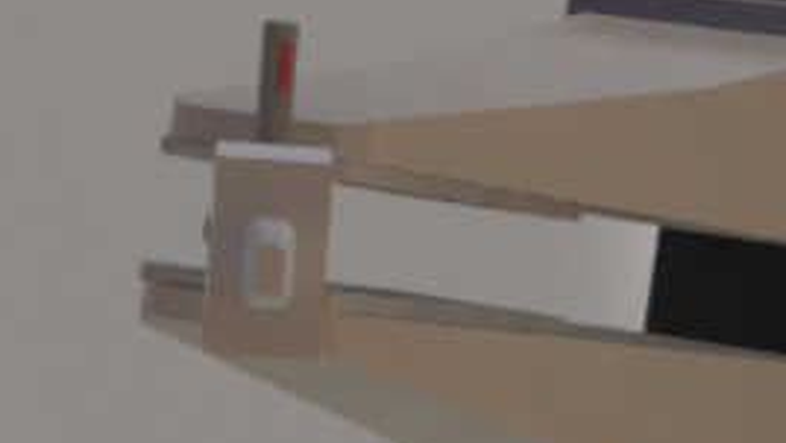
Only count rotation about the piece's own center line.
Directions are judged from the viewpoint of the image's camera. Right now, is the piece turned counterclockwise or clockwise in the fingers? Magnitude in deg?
counterclockwise, 5°

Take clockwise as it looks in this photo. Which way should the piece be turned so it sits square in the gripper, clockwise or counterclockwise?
clockwise

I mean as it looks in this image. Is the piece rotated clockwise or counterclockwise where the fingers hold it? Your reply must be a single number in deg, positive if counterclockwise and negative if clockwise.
5
